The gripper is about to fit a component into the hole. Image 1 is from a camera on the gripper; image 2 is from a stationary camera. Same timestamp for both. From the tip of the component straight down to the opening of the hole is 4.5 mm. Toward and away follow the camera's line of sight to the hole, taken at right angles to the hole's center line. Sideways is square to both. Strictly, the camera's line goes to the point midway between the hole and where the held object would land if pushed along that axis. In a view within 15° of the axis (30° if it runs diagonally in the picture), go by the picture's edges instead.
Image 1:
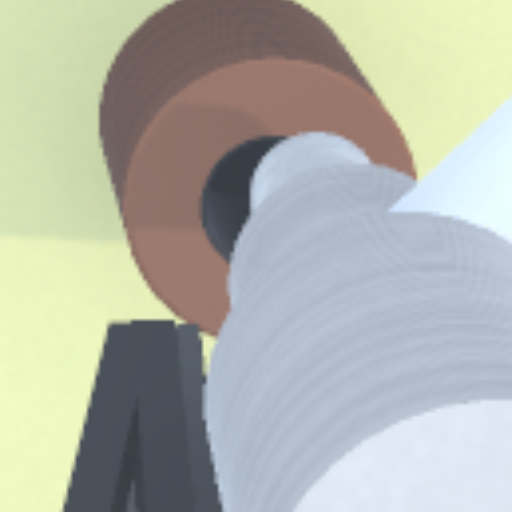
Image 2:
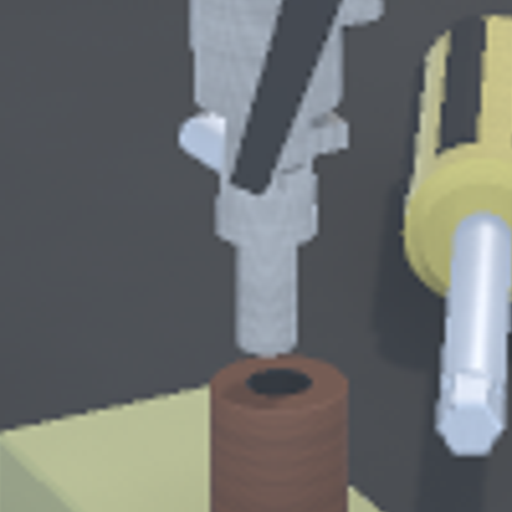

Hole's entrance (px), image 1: (272, 206)
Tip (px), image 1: (314, 194)
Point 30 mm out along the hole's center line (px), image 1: (348, 371)
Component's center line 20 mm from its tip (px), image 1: (359, 303)
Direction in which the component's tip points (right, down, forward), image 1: [-0.01, -0.18, 0.98]
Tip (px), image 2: (267, 343)
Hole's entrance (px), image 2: (278, 382)
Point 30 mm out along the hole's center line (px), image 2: (277, 165)
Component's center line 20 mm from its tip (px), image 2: (267, 200)
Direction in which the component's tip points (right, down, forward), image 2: [-0.04, 0.93, 0.36]
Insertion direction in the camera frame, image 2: [-0.03, 0.94, 0.34]
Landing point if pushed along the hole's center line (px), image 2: (267, 375)
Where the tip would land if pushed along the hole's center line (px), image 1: (303, 173)

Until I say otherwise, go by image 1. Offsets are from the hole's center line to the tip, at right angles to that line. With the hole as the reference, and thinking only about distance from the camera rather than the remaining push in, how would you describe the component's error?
Closer to the camera than the target

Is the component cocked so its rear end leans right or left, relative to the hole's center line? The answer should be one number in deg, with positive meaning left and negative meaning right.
2

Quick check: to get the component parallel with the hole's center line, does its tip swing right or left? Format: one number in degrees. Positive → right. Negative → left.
-2
